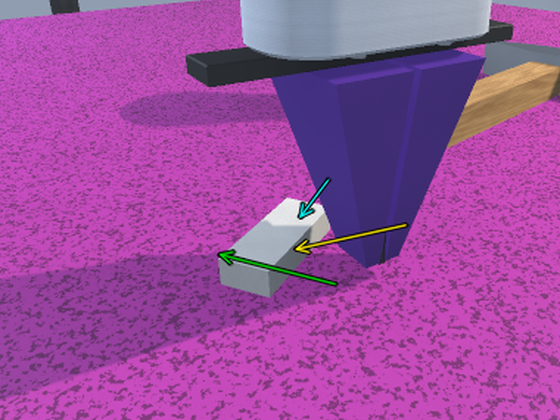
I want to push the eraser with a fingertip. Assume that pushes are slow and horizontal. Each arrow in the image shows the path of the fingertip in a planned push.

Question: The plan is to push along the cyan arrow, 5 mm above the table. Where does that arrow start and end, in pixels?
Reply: From (328, 179) to (300, 216)

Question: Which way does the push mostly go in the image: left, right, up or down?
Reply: down

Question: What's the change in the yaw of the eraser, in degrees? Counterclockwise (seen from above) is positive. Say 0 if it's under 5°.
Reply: 0
